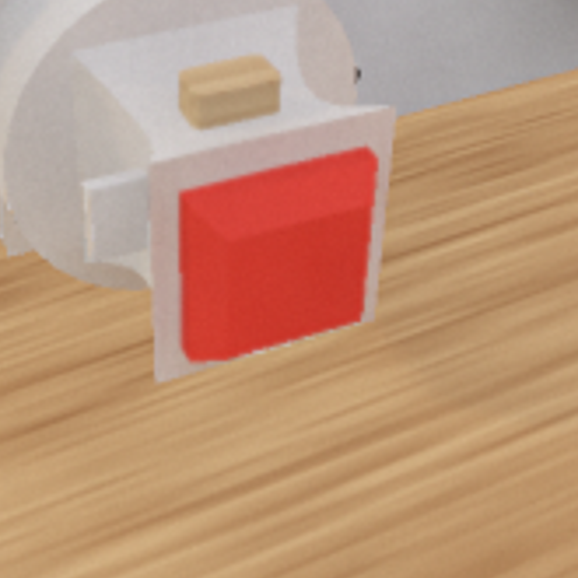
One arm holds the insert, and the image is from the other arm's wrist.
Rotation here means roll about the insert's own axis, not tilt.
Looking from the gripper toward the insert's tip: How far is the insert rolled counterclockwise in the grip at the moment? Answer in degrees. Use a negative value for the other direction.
-29

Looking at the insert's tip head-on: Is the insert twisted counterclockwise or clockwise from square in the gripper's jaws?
counterclockwise

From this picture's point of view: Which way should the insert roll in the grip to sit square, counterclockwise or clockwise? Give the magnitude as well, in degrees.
29 degrees clockwise
